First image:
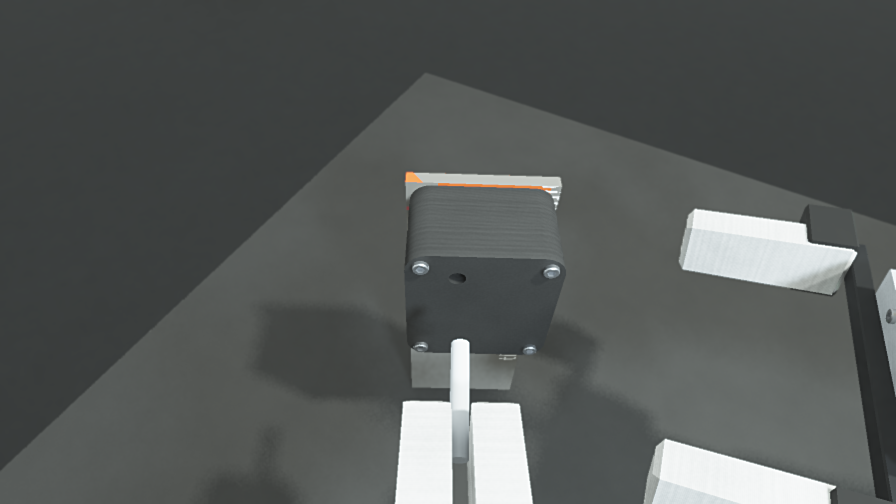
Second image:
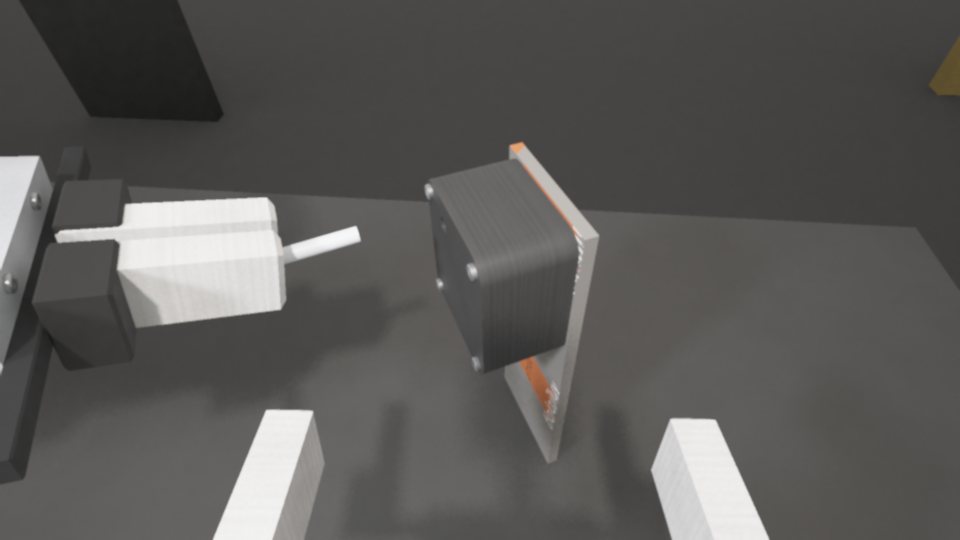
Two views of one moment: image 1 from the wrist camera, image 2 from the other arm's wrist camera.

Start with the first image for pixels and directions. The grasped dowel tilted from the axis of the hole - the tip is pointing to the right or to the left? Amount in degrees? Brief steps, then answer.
Tip at [460, 343]
30 mm back along its center line: [458, 444]
If it were straight, that would be at [461, 442]
The difference has a component of 2.1 px to the left
At about 3.79 px/mm, that's 2.1 / 3.79 = 0.6 mm
Its rear end leans asin(0.6 / 30) = 1° that way, so its tip points to the right
=> 1° right

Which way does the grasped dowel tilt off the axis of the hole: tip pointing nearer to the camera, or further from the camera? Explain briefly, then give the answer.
Tip at [460, 343]
30 mm back along its center line: [458, 444]
If it were straight, that would be at [461, 442]
The difference has a component of 2.0 px further from the camera
At about 1.48 px/mm, that's 2.0 / 1.48 = 1.4 mm
Its rear end leans asin(1.4 / 30) = 3° that way, so its tip points nearer to the camera
=> Nearer

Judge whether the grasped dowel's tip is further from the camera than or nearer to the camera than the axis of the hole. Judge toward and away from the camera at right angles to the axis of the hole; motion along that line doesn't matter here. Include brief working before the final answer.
The first image: tip at [460, 343], hole at [457, 278]
The second image: tip at [358, 234], hole at [443, 225]
Let g be the gap along the axis, d the offset away from the first image's camera, and s the offset to the right in the first image
s ≈ 0.7 mm
In the first image it looks 19.4 mm out along the axis: 0.79 g + 0.62 d = 19.4
In the second image it looks -4.6 mm across the axis (down is positive): 0.78 d + 0.63 s = -4.6
Solving: g = 29.6 mm, d = -6.5 mm
=> Nearer

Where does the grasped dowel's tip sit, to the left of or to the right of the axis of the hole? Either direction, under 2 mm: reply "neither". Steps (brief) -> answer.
Tip at [460, 343], hole at [457, 278]
Gap along the axis ≈ 29.8 mm
Pushed straight in, it lands at [459, 266]
Its miss has a component of 2.2 px to the right
Scale that way ≈ 2.95 px/mm
Offset = 2.2 / 2.95 = 0.7 mm
=> neither
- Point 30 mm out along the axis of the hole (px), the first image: [457, 355]
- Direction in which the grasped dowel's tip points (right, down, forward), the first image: [0.02, -0.78, 0.62]
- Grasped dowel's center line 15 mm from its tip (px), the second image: [313, 247]
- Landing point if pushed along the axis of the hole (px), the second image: [442, 211]

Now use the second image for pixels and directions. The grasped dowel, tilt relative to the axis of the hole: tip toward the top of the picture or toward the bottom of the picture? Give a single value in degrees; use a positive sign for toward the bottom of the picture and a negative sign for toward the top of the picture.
-1

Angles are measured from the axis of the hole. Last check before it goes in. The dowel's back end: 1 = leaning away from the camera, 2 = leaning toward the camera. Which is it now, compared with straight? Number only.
1

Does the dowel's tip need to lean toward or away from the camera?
It needs to lean away from the camera.

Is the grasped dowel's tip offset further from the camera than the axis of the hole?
No

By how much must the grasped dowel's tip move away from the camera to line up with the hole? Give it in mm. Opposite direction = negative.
+4.6
